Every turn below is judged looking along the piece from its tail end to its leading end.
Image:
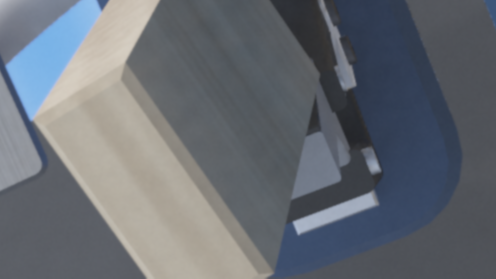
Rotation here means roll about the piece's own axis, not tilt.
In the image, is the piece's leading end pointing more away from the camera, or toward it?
Toward
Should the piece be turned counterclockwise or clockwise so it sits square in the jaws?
Counterclockwise
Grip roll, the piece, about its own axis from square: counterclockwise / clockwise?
Clockwise
